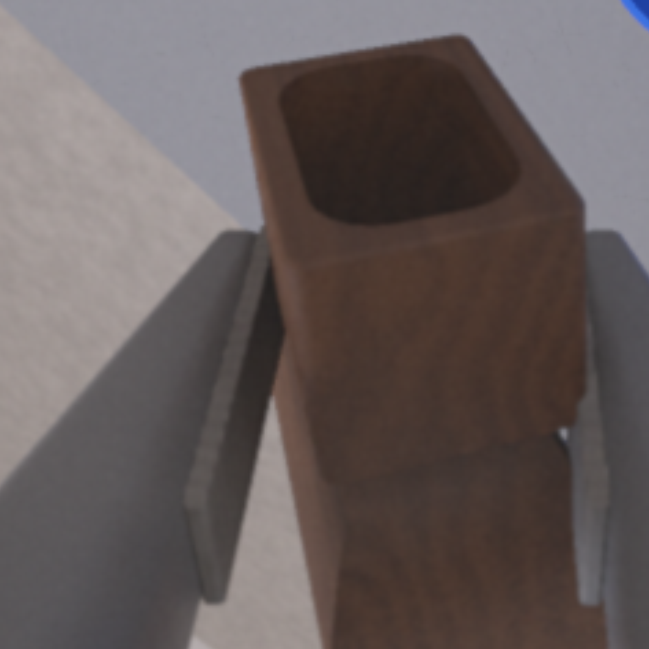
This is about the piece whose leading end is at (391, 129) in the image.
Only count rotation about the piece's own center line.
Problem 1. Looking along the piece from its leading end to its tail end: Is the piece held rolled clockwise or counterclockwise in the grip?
Counterclockwise

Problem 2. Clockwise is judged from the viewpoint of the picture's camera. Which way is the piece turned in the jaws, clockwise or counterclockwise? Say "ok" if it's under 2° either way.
Counterclockwise
